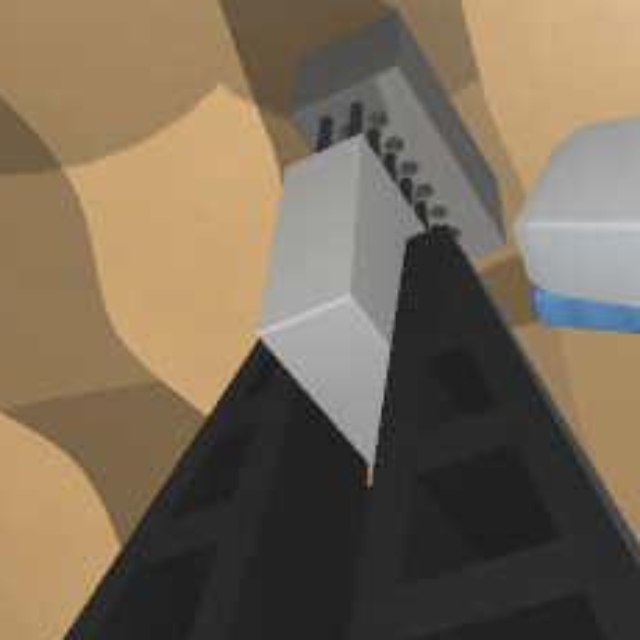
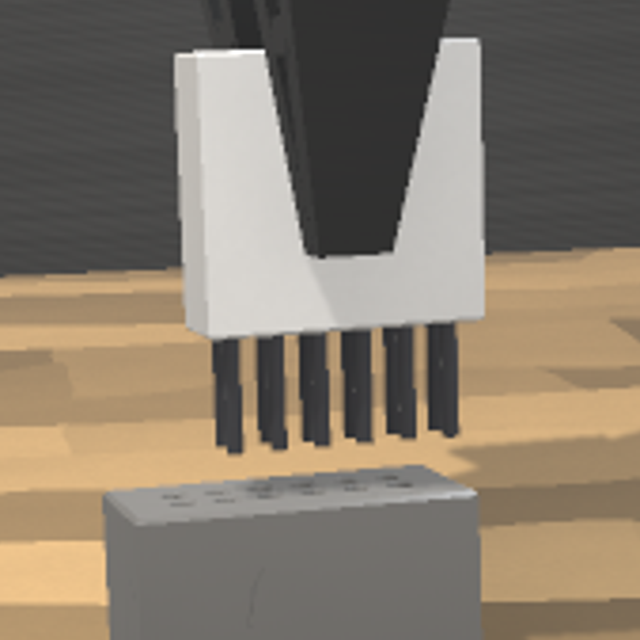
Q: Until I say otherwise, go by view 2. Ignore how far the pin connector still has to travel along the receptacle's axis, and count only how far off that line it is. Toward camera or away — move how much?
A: 1.2 mm toward the camera.

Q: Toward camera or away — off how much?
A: 1.2 mm away from the camera.

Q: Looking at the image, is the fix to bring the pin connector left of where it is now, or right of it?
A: The fix is to bring it left.
